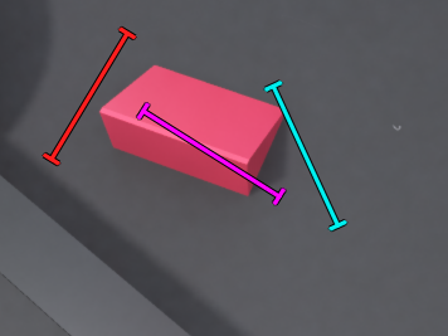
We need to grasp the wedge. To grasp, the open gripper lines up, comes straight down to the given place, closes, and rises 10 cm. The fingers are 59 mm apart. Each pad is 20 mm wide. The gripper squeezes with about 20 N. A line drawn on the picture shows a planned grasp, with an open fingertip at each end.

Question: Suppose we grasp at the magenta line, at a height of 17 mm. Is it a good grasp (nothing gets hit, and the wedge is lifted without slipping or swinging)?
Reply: No.
